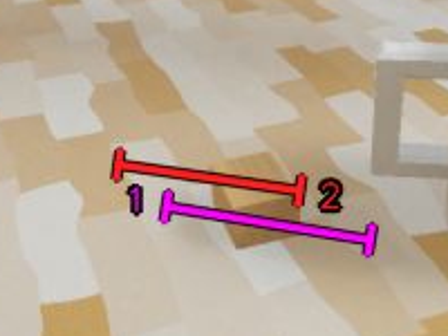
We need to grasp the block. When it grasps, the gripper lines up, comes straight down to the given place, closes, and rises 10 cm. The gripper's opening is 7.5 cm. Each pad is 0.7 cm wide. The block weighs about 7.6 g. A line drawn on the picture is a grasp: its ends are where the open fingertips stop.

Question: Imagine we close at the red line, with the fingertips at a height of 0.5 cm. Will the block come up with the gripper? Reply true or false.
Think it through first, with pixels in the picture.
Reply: Open fingertips: (118, 164) and (299, 190)
Way in: clear.
The fingers overlap it by 1.3 cm from their tips.
They only catch its edge, so the first finger pushes it aside.
Answer: false
